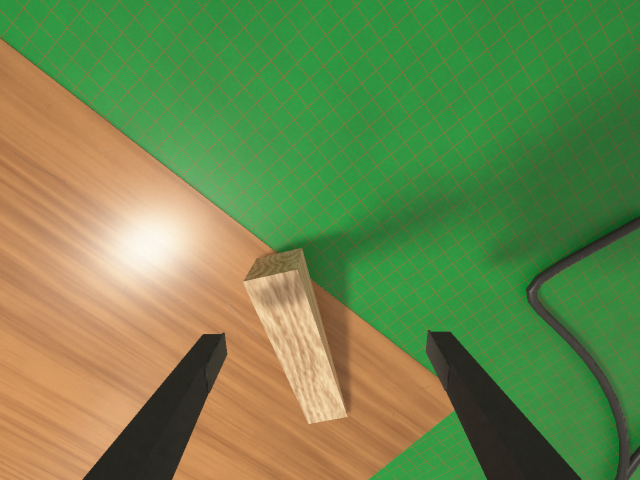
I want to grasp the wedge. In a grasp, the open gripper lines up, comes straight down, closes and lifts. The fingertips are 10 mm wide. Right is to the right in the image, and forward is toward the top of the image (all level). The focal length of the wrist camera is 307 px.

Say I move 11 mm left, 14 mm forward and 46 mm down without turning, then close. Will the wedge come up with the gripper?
Yes
